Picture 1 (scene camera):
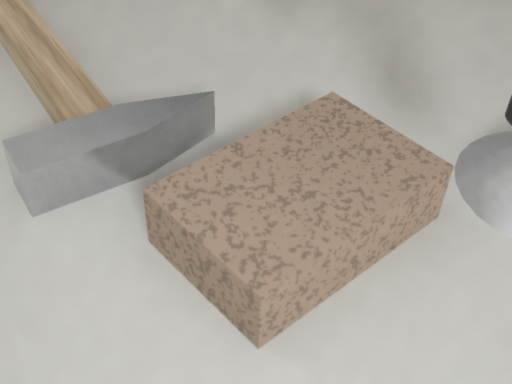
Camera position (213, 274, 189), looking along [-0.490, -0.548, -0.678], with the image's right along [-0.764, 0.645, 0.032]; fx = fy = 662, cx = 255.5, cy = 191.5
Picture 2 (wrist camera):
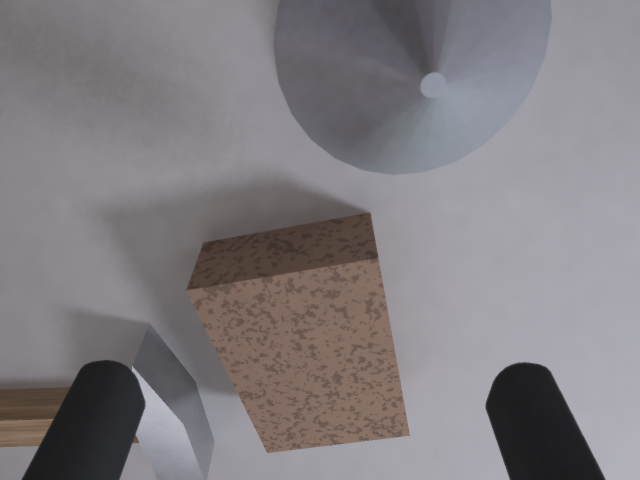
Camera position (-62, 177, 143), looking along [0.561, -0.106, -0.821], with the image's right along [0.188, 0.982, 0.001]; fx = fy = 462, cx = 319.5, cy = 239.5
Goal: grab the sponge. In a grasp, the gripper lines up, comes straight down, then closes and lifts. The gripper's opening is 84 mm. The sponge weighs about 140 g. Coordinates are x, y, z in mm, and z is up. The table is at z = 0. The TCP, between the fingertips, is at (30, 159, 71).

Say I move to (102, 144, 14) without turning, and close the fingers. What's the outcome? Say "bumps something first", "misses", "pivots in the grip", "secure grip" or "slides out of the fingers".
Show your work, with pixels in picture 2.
Open fingertips: (218, 385) and (410, 386)
Their height above the table: 14 mm
Way in: clear.
The fingers overlap it by 13 mm from their tips.
Width at the pads: 66 mm
Once gripped, the pads press on it about 10° from head-on.
Weight: about 140 g
Center of mass: (313, 345), 26 mm horizontally from the middle of where it's gripped
The pads can hold that.
Answer: secure grip
